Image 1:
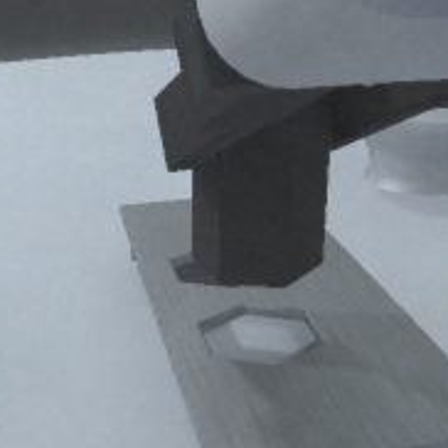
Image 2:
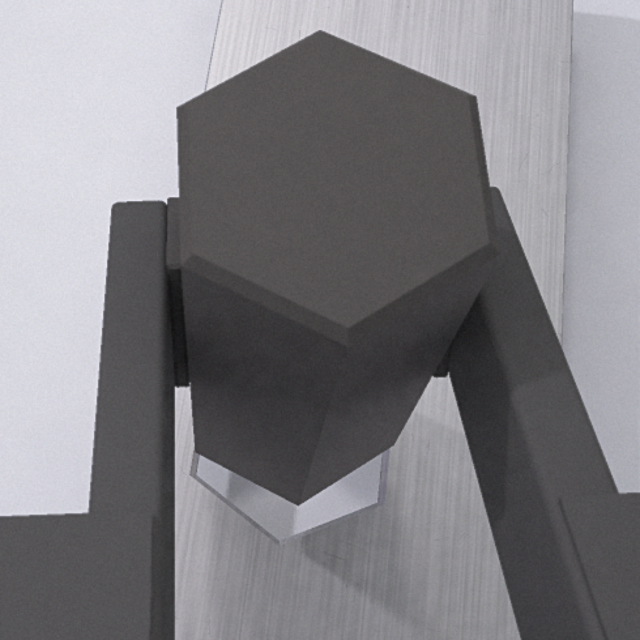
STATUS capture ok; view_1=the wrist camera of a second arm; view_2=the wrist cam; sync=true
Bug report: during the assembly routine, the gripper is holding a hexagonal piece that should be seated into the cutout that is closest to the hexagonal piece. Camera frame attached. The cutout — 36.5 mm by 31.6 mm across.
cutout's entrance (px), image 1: (261, 331)
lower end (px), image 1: (257, 263)
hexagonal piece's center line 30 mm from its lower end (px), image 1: (260, 156)
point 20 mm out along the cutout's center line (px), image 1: (262, 266)
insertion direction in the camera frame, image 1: [0.01, 0.88, 0.47]
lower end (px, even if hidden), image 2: (290, 396)
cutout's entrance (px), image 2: (293, 435)
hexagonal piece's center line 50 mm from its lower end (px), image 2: (315, 267)
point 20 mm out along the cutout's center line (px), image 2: (299, 398)
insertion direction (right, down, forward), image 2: [0.03, 0.41, 0.91]
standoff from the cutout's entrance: 21 mm
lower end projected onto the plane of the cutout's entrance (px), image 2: (284, 435)
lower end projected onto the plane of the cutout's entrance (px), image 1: (256, 332)

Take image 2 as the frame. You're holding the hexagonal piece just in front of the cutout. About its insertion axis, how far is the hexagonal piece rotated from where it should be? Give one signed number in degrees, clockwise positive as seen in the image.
-11°

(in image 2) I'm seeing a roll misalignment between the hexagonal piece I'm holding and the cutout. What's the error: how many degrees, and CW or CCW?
11° CCW

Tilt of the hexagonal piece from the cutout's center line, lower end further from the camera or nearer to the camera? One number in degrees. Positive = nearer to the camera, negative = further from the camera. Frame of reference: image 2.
-1

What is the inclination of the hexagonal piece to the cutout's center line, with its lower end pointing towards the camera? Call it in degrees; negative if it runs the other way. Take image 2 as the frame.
-1
